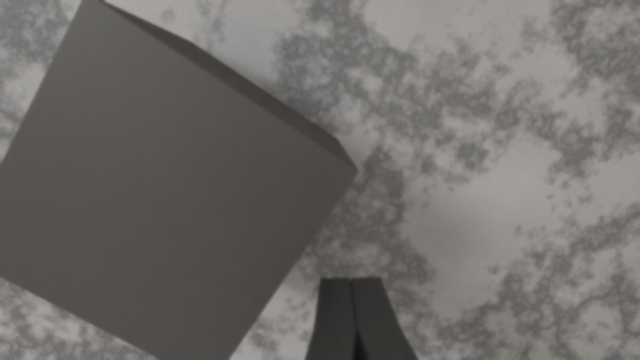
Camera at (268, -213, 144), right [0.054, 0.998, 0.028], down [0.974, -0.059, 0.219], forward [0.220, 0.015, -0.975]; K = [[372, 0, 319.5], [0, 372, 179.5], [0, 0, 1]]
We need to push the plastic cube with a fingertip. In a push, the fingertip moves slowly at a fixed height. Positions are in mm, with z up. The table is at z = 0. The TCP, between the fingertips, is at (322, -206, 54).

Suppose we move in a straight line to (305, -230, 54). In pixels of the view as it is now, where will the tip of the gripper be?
(252, 248)

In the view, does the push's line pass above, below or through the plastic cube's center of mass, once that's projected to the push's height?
Through it

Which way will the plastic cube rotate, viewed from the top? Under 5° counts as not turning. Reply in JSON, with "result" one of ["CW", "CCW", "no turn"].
{"result": "no turn"}
